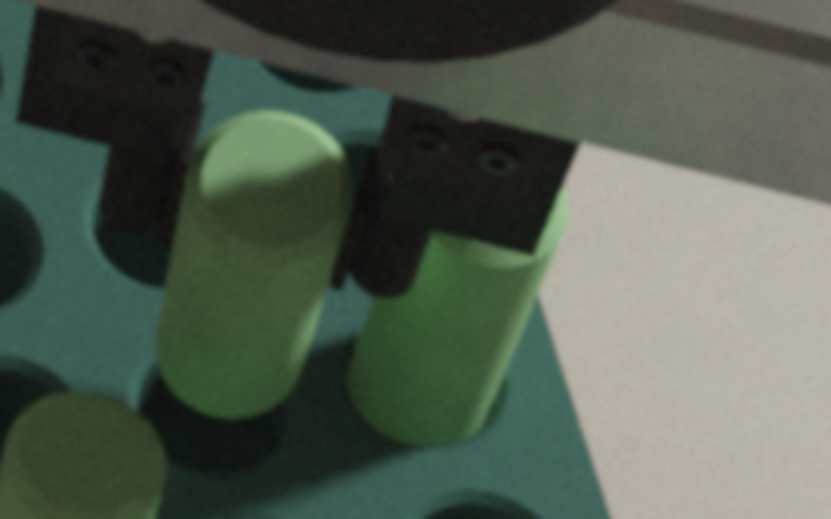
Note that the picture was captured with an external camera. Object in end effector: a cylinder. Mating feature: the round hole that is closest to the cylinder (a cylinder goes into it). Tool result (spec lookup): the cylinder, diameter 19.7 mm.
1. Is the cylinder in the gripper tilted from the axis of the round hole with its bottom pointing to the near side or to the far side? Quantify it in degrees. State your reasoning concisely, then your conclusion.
If it were straight, the cylinder would be seen about 31° from end-on
It's seen about 19° from end-on
Its top leans 31 - 19 = 12° to the near side, so its bottom points to the far side
Answer: Far side, 12°
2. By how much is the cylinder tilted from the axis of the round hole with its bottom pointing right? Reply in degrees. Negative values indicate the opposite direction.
+1
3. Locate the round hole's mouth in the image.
(213, 402)
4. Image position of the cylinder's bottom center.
(228, 352)
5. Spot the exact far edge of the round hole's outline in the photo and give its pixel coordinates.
(231, 341)
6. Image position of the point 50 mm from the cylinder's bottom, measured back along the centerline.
(260, 222)
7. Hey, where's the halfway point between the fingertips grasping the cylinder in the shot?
(256, 236)
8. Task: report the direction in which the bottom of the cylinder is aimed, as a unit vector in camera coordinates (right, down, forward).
[0.09, 0.36, 0.93]
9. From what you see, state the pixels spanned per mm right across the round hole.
7.4
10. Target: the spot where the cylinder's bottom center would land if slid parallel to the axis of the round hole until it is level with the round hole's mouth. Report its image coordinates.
(214, 400)
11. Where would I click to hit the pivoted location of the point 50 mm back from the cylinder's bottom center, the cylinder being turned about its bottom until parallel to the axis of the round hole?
(287, 149)
